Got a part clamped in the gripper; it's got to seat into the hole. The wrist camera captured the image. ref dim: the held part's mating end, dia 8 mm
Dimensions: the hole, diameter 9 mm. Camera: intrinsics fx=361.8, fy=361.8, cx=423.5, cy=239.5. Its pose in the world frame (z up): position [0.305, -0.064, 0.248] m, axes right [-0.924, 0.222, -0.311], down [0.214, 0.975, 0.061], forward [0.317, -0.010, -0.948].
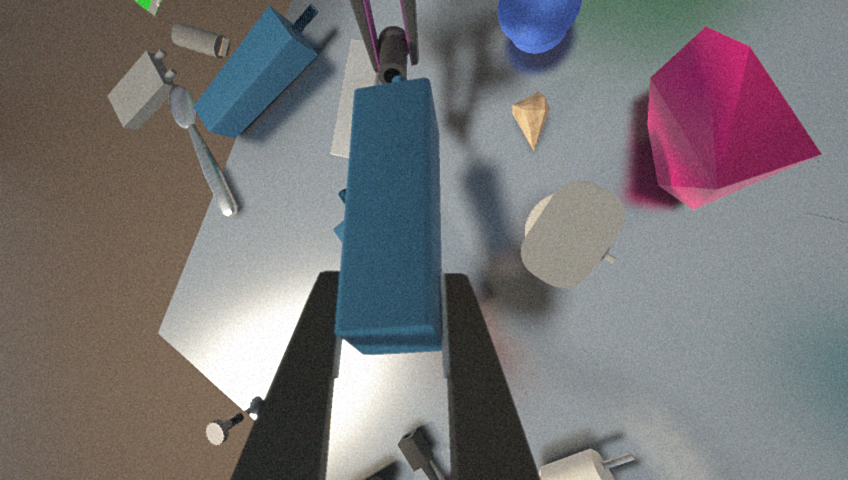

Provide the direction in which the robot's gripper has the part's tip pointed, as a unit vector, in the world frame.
[0.00, -0.84, -0.54]
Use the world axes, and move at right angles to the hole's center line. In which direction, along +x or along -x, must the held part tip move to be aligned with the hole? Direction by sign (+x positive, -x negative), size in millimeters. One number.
3.6
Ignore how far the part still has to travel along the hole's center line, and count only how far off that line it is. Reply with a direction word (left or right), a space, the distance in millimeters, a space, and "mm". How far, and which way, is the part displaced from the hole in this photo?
right 3.5 mm
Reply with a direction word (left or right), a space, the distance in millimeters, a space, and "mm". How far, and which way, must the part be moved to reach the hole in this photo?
left 3.5 mm
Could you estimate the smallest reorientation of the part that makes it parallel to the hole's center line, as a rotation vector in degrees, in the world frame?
[0, 0, 0]
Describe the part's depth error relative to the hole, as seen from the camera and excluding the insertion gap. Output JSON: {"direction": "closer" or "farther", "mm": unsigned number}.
{"direction": "closer", "mm": 1.1}
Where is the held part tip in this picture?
(400, 82)
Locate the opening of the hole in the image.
(392, 76)
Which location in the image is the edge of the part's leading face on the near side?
(400, 75)
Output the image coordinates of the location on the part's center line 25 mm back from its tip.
(399, 118)
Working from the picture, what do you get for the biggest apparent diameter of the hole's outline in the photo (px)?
19
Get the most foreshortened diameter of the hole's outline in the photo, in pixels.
17
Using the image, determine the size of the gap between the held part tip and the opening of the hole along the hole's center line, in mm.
5.7
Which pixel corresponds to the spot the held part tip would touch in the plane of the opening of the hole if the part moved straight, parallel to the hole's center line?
(400, 75)
